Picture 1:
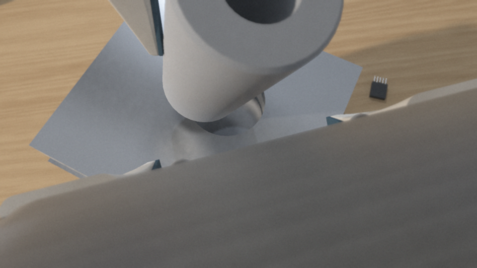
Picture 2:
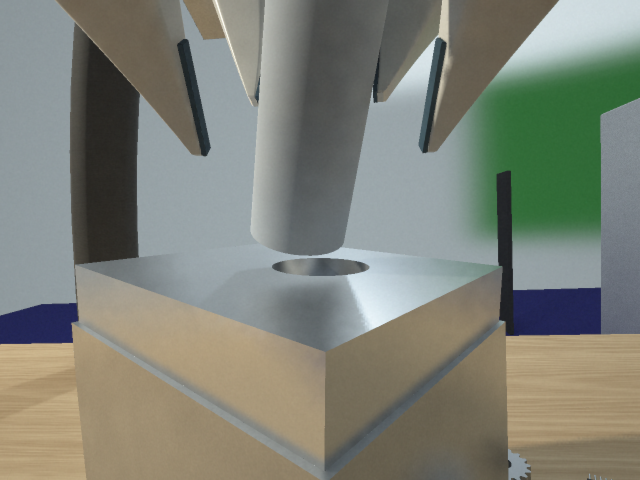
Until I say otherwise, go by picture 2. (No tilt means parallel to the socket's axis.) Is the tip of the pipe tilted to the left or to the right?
The tip is tilted to the left.

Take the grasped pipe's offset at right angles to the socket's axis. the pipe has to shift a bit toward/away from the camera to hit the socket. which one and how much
toward, 5.4 mm

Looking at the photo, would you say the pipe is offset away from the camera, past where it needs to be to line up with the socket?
Yes

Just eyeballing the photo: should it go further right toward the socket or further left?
It should go further right.

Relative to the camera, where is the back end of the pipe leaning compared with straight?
Toward the camera
